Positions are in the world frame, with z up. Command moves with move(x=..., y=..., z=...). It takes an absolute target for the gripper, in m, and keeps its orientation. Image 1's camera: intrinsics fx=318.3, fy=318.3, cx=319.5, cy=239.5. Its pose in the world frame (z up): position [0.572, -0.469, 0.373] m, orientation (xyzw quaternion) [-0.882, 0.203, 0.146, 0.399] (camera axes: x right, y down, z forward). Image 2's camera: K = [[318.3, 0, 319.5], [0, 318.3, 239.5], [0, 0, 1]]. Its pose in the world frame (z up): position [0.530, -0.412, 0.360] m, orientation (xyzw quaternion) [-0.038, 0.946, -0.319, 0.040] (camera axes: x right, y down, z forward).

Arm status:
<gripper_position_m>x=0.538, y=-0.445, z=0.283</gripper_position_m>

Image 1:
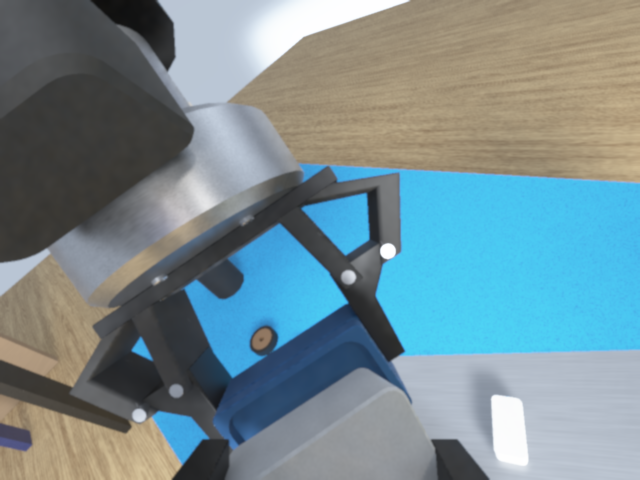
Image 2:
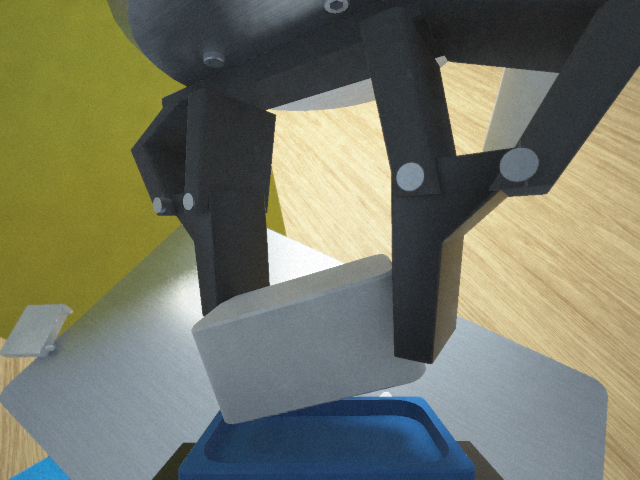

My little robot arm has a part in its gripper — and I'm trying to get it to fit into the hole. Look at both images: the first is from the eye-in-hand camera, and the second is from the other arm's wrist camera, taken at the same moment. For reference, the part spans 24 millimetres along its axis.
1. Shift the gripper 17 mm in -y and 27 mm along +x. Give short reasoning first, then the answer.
Now at x=0.538, y=-0.445, z=0.283
Move by x=0.027, y=-0.017, z=0.000
x: 0.538 + 0.027 = 0.565
y: -0.445 - 0.017 = -0.462
z: 0.283 + 0.000 = 0.283
Final answer: move(x=0.565, y=-0.462, z=0.283)
